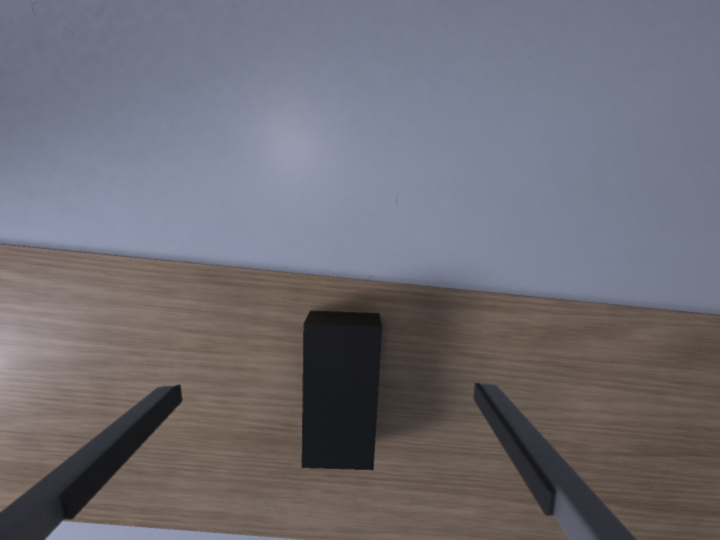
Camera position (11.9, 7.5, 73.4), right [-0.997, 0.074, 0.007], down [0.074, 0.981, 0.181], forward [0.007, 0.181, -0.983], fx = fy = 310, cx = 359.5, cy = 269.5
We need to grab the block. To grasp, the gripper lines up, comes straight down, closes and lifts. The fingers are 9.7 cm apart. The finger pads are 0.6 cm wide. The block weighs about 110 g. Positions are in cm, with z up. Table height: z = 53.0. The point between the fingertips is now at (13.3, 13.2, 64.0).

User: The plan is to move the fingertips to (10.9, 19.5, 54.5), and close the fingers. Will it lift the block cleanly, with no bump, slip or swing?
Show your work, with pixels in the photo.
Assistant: Open fingertips: (313, 394) and (458, 393)
Their height above the table: 1.5 cm
Way in: a finger hits the block at (308, 408).
Answer: No.
